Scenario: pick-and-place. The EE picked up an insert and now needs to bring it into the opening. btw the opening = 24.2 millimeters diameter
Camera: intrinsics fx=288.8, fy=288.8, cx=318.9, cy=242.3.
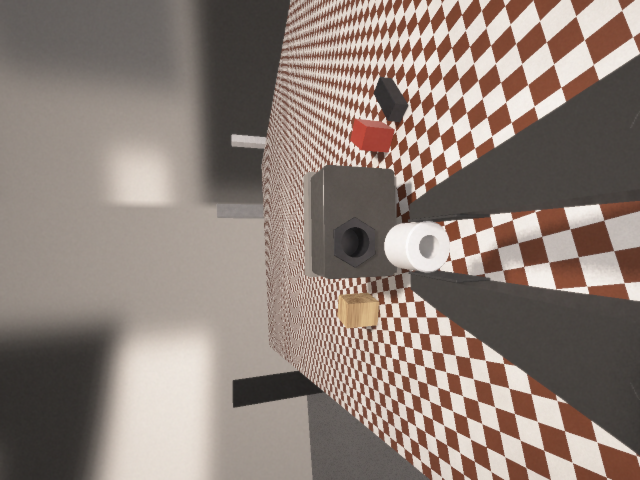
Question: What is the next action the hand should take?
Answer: Shift the insert 1.5 mm toward the top of the picture and 8.7 mm away from the viewer. Then push it straight in.
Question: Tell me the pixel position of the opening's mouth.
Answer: (355, 242)
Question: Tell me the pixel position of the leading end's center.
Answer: (404, 245)
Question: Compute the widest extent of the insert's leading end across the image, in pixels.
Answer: 45
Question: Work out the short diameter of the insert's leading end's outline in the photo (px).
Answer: 39
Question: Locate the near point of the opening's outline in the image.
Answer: (341, 242)
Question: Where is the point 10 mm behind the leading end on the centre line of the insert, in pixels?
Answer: (416, 246)
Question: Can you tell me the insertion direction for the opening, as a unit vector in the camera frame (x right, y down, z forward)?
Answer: [-0.29, -0.01, 0.96]
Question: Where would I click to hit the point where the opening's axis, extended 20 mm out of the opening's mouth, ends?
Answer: (366, 242)
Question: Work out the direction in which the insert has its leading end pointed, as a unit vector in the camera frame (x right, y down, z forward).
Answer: [-0.27, -0.01, 0.96]
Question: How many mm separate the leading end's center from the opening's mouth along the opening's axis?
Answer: 82.0 mm
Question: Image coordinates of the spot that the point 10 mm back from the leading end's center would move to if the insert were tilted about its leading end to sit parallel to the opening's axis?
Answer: (416, 246)
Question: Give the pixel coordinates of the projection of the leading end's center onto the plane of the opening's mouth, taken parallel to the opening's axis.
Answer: (345, 244)
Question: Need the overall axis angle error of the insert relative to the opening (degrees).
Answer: 1
